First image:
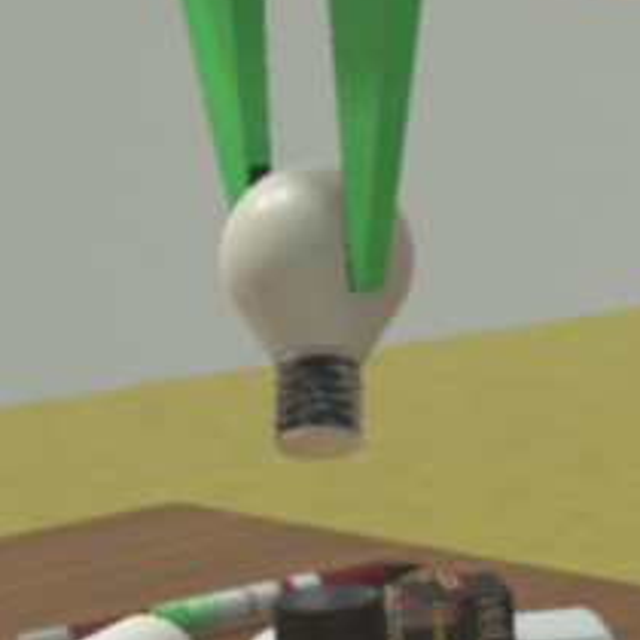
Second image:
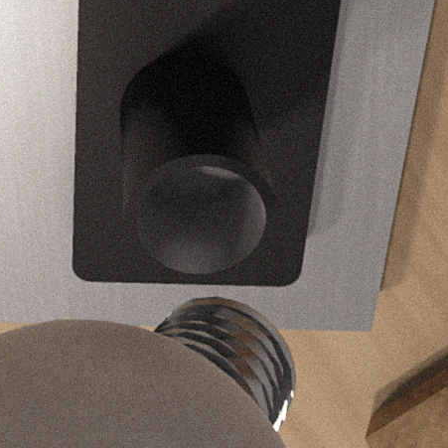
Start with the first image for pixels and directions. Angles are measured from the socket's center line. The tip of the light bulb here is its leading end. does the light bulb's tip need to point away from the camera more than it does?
yes
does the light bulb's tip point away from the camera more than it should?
no
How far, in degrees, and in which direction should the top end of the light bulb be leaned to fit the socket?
3.1° to the left
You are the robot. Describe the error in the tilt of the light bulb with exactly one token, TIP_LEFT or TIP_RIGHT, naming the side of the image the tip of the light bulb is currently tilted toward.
TIP_LEFT
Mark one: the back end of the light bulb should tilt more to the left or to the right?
left
